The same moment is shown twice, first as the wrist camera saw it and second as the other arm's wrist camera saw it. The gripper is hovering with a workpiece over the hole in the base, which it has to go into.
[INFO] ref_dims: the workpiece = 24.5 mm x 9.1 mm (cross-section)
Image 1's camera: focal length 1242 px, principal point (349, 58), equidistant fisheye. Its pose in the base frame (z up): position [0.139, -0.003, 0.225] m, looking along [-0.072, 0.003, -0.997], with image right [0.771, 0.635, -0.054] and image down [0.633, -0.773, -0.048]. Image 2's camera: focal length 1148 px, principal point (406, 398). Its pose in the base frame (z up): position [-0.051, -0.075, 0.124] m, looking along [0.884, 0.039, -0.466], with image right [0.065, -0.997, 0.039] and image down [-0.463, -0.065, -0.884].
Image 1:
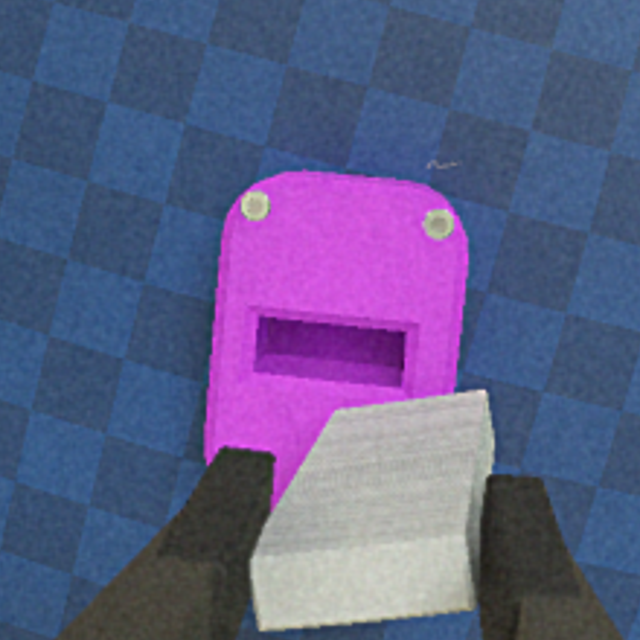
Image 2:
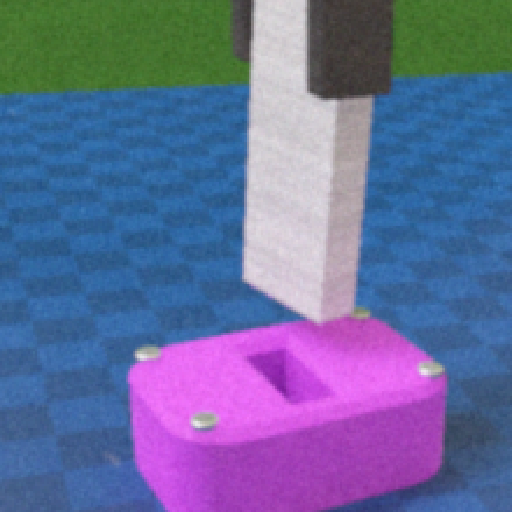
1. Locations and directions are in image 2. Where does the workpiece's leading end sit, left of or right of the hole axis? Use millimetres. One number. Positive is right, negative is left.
+1

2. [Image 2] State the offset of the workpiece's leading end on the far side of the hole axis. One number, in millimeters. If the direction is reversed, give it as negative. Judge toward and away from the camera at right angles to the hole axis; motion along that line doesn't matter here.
+18

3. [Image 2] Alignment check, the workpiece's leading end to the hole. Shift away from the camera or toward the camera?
toward

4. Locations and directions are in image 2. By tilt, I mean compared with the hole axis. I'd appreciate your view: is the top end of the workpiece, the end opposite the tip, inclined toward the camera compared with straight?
Yes

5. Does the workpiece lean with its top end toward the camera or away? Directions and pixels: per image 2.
toward

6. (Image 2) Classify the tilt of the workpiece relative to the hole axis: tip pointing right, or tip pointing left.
left

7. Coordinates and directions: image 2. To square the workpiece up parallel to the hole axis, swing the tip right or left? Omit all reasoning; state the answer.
right

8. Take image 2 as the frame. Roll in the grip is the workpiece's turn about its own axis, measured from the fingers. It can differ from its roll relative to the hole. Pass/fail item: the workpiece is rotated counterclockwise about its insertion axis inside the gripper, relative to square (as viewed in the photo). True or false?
True

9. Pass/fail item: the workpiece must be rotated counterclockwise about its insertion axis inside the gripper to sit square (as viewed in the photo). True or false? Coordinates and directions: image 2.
False

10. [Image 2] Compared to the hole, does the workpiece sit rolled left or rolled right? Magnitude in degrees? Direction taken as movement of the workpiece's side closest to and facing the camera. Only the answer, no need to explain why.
right, 15 degrees

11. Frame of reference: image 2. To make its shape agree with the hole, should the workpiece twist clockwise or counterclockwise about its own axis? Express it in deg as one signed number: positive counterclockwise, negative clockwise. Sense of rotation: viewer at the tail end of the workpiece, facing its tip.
-15

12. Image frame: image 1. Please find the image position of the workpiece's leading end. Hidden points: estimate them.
(415, 425)

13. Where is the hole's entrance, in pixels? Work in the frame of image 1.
(328, 354)

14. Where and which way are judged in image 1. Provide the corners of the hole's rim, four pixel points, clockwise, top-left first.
(256, 317), (407, 333), (401, 391), (251, 374)

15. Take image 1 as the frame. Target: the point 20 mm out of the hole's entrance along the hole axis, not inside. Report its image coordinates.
(319, 379)

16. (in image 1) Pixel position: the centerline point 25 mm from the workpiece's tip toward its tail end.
(399, 471)

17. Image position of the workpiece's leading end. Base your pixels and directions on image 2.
(297, 298)

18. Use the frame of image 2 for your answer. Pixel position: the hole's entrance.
(290, 367)

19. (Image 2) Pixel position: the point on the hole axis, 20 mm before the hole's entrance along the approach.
(289, 274)

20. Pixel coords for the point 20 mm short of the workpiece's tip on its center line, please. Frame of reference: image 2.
(302, 209)

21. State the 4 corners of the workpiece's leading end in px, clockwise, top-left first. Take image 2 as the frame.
(248, 282), (276, 273), (347, 315), (319, 325)

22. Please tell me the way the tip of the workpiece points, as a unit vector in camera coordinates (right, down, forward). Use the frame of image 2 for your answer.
[-0.11, 0.85, 0.51]

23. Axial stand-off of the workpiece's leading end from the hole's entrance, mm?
7 mm

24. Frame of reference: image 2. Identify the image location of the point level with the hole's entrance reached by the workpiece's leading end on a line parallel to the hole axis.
(297, 331)

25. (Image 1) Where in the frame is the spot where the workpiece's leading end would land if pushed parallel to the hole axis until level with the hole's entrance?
(415, 414)

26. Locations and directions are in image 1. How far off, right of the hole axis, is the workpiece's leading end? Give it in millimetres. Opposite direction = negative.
+14

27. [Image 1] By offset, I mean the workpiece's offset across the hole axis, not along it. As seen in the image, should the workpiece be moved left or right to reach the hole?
Left
